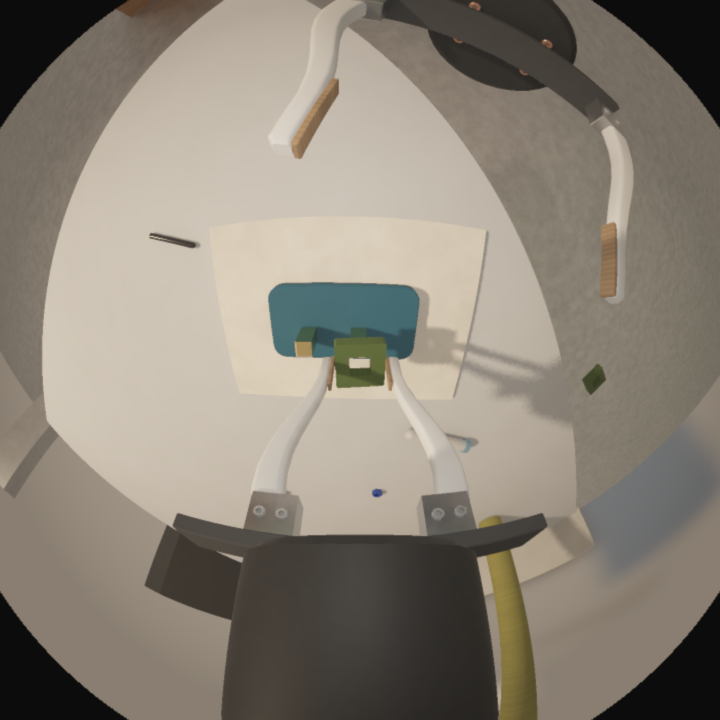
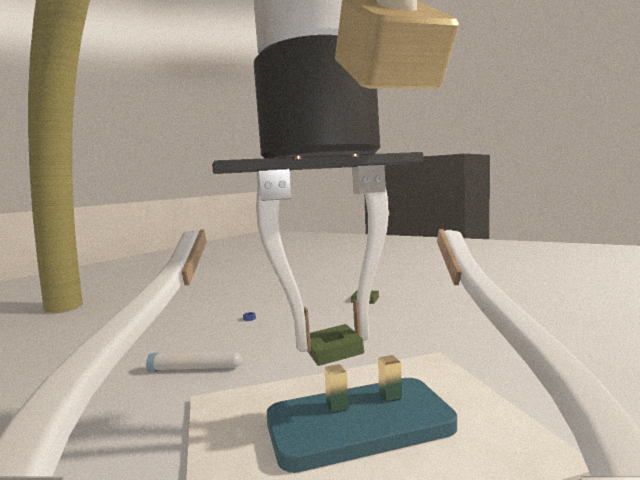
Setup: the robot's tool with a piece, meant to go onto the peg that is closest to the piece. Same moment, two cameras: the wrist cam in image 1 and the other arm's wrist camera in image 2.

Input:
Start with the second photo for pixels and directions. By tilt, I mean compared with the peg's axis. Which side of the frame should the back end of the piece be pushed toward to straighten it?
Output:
Right
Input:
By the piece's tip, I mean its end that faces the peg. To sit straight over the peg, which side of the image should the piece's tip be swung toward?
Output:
Left
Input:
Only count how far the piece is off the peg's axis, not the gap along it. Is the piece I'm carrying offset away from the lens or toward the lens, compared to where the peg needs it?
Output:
It's offset toward the lens.
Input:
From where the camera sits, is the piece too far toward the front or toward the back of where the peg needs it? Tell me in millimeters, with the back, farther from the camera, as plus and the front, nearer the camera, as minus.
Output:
-1.6 mm
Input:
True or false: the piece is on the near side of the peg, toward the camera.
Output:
True
